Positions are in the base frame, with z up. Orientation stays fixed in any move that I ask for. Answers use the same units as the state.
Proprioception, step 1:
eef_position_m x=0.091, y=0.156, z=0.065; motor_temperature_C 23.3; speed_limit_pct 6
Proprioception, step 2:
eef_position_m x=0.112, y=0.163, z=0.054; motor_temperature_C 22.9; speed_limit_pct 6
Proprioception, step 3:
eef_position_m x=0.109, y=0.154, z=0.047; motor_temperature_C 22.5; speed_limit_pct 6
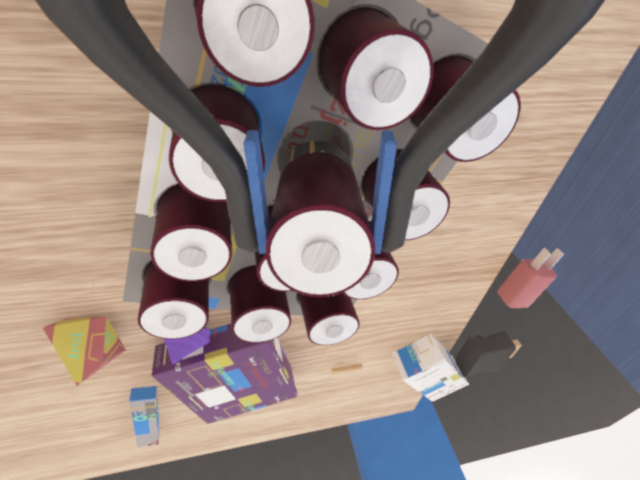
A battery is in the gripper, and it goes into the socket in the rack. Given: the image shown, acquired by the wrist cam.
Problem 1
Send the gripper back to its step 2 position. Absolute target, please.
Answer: x=0.112, y=0.163, z=0.054
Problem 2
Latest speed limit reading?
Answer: 6%
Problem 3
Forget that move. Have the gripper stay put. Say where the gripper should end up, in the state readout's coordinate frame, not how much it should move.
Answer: x=0.109, y=0.154, z=0.047
